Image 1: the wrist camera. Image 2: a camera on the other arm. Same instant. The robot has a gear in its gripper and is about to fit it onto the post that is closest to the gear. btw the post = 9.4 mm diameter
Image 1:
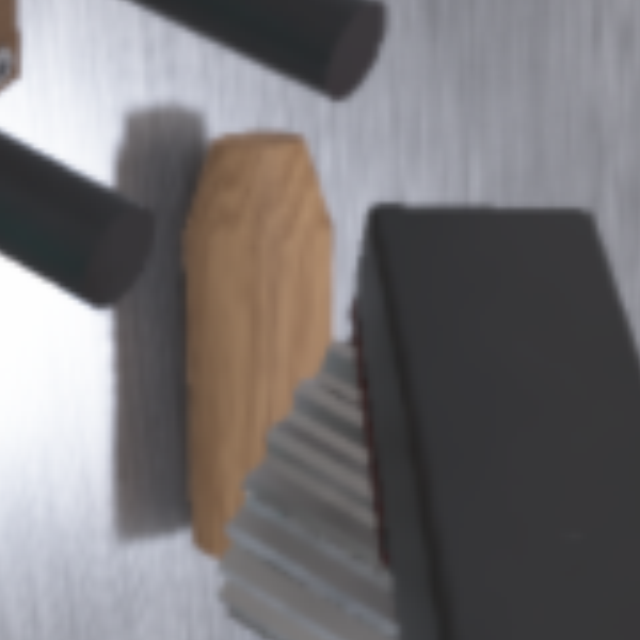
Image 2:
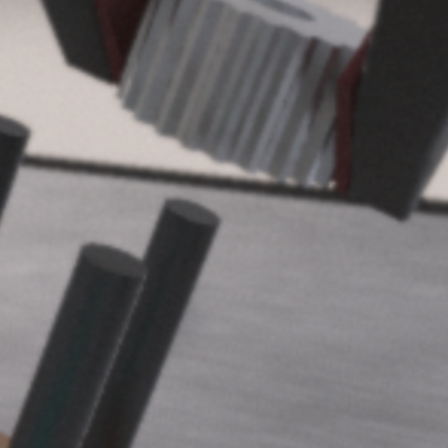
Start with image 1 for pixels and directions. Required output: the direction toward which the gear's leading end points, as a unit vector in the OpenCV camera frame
[-0.77, -0.50, 0.39]
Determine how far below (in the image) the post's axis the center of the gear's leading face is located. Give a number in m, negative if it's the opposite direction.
0.006
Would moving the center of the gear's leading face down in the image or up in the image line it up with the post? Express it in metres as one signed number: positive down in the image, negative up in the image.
-0.006
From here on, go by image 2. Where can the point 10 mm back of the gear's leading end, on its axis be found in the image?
(257, 60)
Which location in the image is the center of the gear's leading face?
(228, 134)
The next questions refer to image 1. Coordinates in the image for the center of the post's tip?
(119, 258)
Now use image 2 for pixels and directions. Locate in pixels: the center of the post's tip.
(114, 259)
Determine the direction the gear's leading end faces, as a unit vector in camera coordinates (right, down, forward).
[-0.34, 0.90, 0.28]
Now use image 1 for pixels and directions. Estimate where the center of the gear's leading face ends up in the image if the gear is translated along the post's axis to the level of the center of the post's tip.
(115, 335)
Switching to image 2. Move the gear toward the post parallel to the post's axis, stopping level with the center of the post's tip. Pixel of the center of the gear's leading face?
(168, 287)
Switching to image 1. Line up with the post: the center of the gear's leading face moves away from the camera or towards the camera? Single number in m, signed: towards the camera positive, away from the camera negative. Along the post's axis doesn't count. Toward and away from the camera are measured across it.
0.006
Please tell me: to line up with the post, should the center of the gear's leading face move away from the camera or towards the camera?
Towards
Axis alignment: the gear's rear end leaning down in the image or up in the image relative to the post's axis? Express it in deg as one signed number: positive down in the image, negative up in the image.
0
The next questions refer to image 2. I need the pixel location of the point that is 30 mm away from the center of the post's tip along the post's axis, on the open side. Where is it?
(193, 48)
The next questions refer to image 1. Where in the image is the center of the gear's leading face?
(330, 458)
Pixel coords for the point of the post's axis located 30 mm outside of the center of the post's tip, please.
(434, 432)
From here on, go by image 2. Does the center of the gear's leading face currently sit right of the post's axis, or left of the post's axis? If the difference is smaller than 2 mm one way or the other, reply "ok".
Right
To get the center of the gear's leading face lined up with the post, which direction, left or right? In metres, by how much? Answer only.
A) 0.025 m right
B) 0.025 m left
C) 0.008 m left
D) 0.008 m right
C
